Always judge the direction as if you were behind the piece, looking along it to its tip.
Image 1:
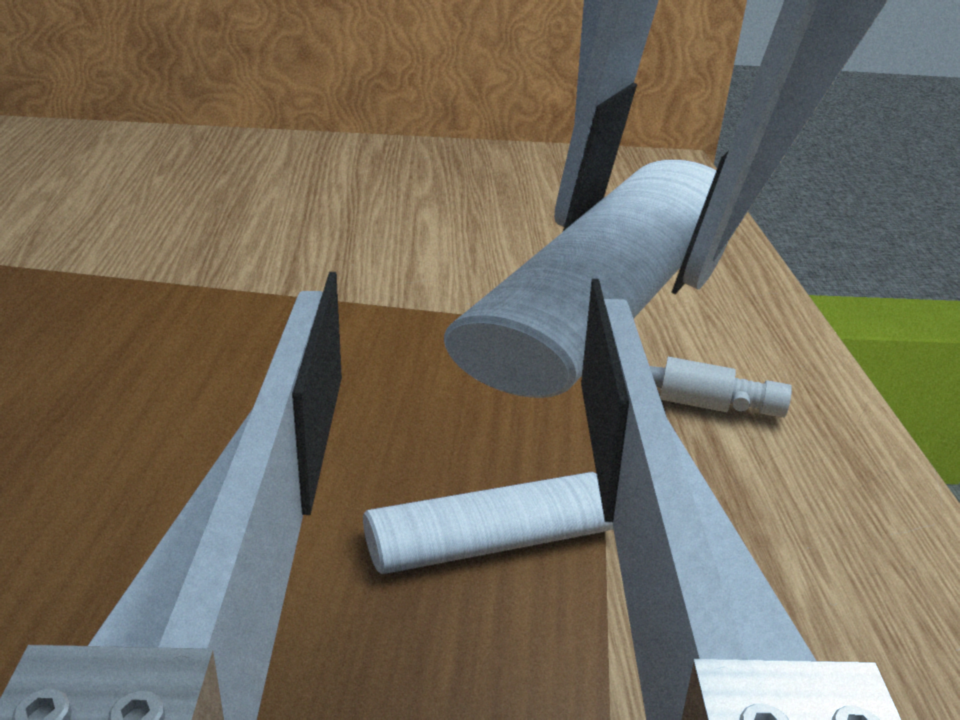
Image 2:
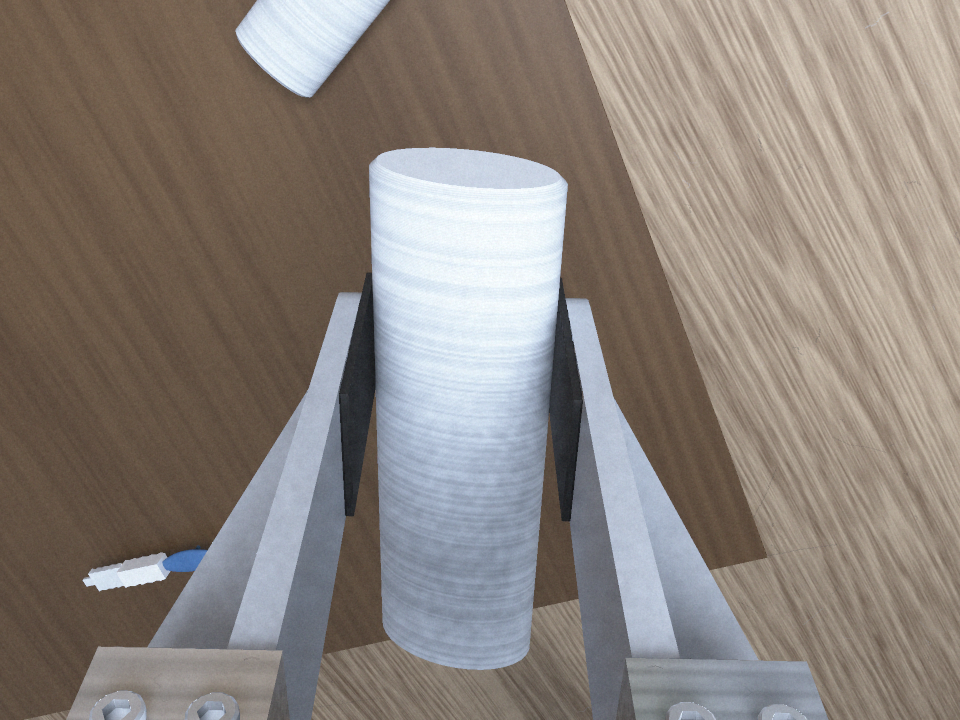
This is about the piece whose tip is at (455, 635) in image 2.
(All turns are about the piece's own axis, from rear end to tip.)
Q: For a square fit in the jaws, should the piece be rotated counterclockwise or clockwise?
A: counterclockwise
